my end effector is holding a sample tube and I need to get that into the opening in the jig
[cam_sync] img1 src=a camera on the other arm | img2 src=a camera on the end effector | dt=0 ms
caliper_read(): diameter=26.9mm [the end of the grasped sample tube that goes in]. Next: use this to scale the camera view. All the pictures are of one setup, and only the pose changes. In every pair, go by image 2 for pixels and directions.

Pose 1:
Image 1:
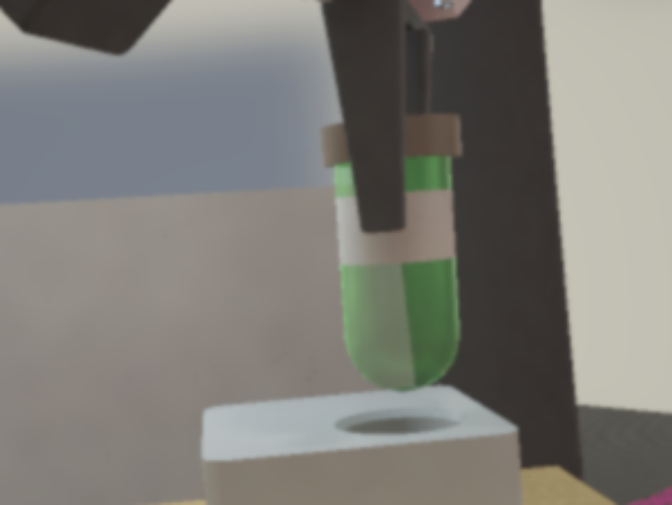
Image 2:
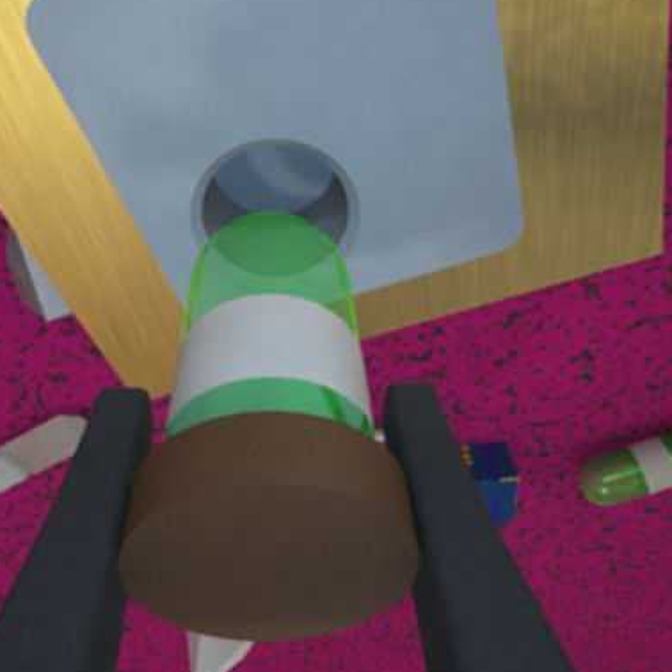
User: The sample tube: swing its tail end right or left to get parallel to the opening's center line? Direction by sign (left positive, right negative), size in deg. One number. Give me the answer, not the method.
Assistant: -1
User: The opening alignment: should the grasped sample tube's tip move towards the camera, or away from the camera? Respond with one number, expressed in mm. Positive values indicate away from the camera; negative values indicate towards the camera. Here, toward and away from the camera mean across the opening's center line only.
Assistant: -1.7
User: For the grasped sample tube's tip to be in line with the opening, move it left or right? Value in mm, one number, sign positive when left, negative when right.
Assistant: -1.2
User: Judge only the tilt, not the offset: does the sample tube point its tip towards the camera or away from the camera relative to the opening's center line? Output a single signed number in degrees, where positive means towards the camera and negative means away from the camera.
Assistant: +1
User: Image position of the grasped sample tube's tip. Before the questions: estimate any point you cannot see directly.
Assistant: (270, 249)
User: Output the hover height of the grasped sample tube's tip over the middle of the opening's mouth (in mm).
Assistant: 7.7 mm

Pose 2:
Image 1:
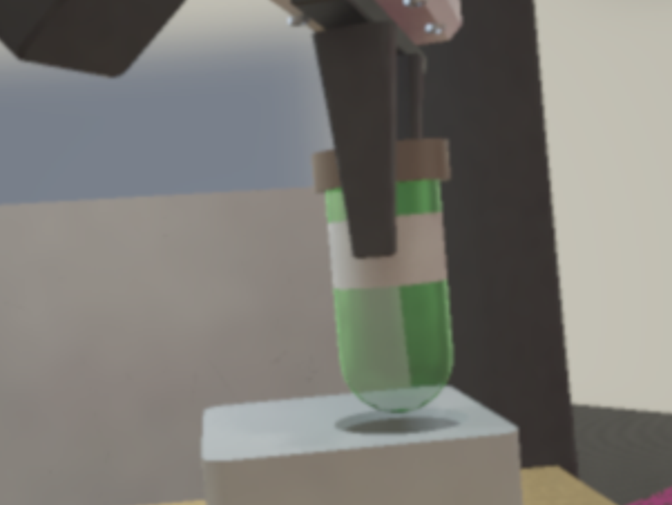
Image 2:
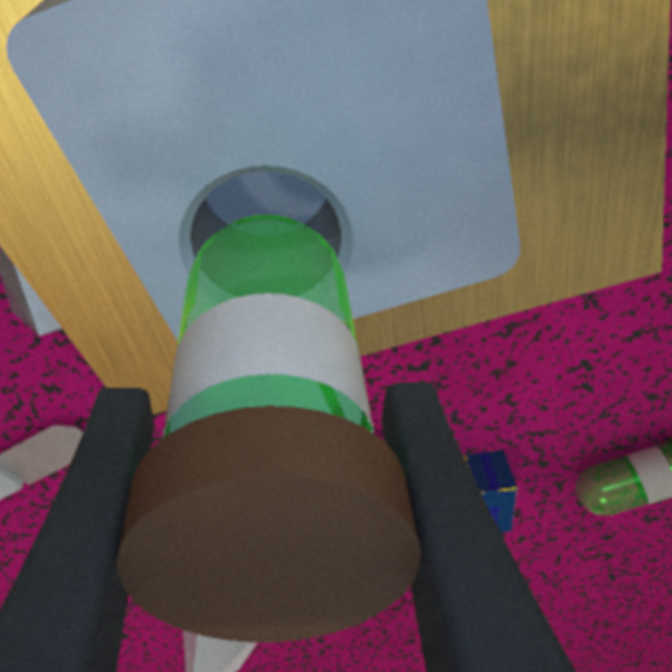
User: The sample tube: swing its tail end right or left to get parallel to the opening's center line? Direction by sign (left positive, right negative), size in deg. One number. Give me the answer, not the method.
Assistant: 0
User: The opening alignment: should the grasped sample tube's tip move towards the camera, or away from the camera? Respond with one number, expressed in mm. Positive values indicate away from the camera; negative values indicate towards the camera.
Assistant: 0.0
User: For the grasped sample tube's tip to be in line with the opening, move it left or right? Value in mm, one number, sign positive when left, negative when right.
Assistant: 0.0
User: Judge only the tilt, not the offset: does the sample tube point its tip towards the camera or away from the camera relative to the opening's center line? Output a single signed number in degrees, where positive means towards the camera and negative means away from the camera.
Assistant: 0
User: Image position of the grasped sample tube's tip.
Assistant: (266, 253)
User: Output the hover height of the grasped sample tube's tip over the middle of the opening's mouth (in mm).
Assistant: 2.3 mm

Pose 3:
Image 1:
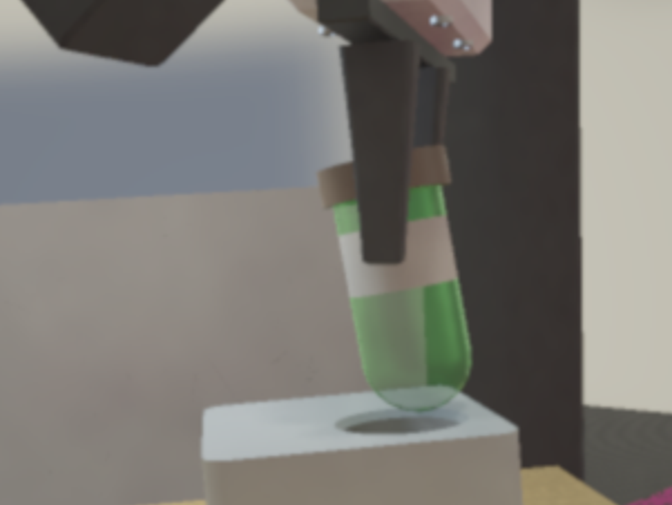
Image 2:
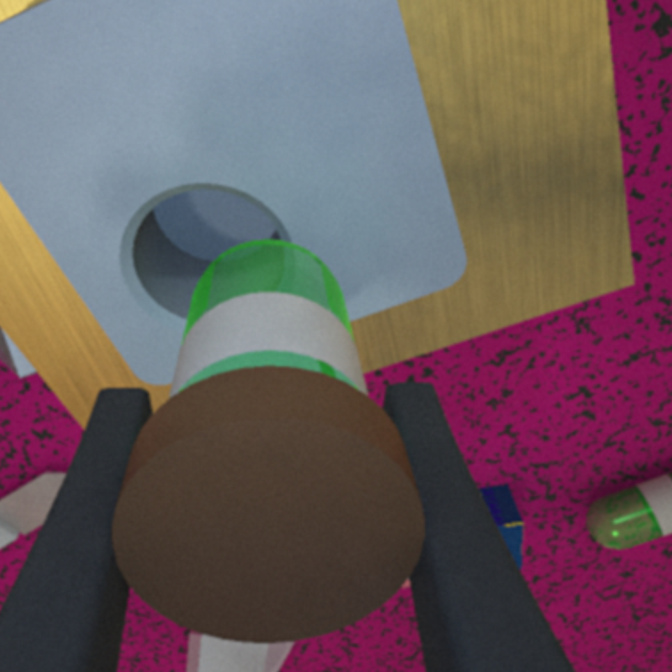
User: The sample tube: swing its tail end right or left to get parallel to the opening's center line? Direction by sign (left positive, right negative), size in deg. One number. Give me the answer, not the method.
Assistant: -1
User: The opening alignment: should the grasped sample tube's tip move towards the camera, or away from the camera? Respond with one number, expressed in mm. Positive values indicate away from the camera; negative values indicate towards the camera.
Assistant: -3.0
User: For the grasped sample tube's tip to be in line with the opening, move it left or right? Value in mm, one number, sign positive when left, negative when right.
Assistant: +11.3
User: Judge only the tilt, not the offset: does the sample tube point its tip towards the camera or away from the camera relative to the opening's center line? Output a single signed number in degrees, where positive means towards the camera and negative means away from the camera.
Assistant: -6
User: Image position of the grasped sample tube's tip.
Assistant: (268, 285)
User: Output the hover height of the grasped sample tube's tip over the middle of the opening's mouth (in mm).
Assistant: 0.4 mm
